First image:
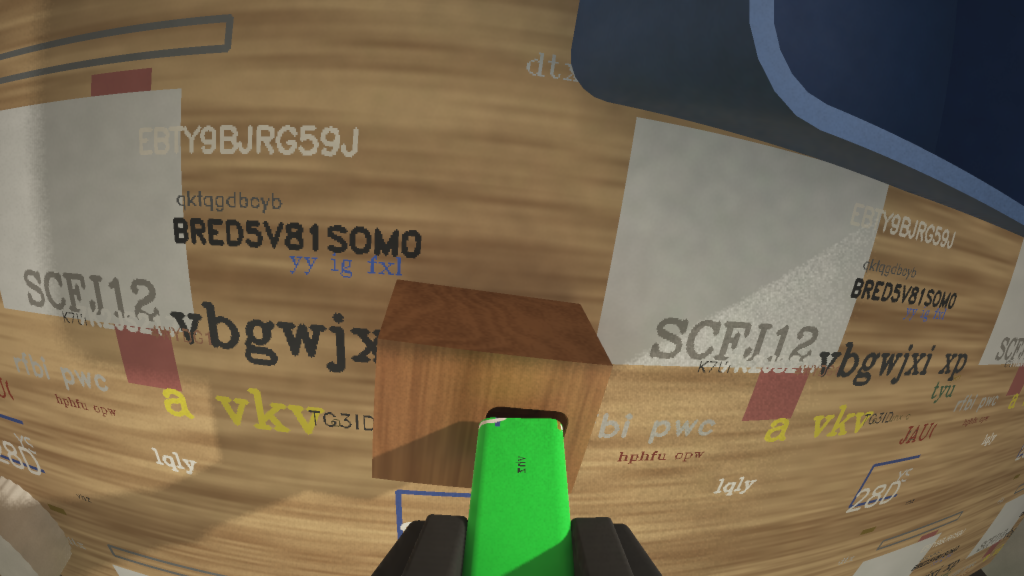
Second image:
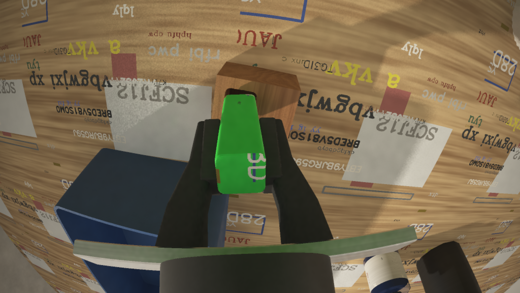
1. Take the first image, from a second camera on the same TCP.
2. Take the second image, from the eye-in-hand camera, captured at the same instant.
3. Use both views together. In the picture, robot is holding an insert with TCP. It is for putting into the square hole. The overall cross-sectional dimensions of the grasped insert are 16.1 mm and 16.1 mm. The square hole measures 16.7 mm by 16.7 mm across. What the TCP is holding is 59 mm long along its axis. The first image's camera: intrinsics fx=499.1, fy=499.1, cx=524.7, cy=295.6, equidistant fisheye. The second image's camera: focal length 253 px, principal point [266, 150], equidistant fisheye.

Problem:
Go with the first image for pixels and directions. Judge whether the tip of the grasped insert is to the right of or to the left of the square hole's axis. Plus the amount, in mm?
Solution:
0.5 mm left
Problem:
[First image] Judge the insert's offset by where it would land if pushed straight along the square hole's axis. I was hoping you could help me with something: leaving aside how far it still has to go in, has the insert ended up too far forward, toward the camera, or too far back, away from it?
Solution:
forward
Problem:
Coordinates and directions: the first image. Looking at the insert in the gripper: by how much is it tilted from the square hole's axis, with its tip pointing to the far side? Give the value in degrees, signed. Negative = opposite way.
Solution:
-1.7
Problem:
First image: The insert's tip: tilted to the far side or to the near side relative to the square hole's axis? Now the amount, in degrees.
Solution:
1.7° to the near side
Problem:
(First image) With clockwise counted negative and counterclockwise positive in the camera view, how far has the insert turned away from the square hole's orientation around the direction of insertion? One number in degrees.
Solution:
+10.1°
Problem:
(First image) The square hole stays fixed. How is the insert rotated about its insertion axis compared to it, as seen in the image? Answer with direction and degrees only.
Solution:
counterclockwise 10.1 degrees
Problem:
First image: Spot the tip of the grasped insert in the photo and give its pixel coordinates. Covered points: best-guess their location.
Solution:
[520, 447]
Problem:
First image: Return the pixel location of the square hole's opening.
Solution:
[521, 442]
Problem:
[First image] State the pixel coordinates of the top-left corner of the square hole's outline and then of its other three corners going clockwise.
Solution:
[487, 406], [570, 413], [552, 473], [476, 468]
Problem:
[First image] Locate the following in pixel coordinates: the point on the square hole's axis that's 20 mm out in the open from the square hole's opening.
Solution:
[534, 513]
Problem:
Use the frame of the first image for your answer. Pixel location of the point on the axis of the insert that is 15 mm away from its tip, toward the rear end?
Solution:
[519, 503]
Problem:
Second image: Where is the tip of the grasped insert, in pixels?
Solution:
[239, 108]
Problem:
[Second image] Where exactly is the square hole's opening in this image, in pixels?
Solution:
[239, 104]
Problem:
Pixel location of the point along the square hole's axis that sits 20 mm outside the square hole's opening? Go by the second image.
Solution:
[234, 121]
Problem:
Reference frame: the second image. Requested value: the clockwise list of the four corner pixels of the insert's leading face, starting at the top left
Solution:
[224, 95], [254, 94], [254, 121], [226, 122]
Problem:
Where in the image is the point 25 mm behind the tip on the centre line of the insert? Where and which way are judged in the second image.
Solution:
[240, 129]
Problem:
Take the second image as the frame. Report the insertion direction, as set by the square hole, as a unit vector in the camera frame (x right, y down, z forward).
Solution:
[0.02, -0.55, 0.84]
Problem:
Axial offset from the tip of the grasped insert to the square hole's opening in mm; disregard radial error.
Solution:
2.9 mm
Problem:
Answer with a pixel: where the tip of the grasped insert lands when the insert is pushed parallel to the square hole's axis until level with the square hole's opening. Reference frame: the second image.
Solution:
[240, 106]
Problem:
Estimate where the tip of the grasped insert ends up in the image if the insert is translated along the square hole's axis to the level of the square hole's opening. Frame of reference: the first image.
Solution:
[518, 438]
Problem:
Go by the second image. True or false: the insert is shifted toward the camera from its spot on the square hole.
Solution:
False
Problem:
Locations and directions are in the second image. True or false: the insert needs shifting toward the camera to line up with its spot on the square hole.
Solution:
True
